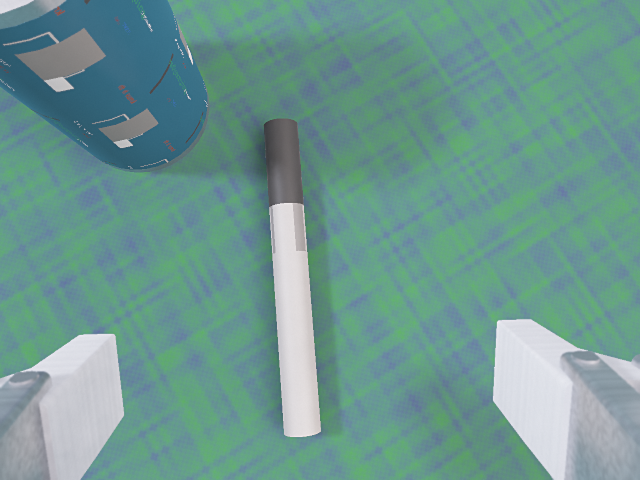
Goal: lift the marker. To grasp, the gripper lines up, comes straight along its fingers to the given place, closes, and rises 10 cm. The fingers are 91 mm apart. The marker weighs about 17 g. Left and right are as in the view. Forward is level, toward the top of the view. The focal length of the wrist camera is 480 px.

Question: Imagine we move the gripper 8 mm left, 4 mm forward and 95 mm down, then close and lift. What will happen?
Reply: It's held firmly, and lifts cleanly.

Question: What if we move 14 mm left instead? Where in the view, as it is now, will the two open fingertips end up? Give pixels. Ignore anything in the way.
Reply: (61, 376) and (439, 362)
